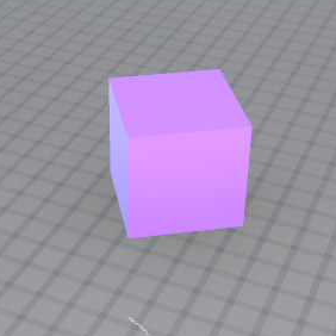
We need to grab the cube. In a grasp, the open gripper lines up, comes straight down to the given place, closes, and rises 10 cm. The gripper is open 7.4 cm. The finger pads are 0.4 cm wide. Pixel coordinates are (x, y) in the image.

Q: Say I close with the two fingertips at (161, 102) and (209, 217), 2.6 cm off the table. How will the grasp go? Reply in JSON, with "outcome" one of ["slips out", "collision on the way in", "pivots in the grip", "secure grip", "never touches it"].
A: {"outcome": "secure grip"}
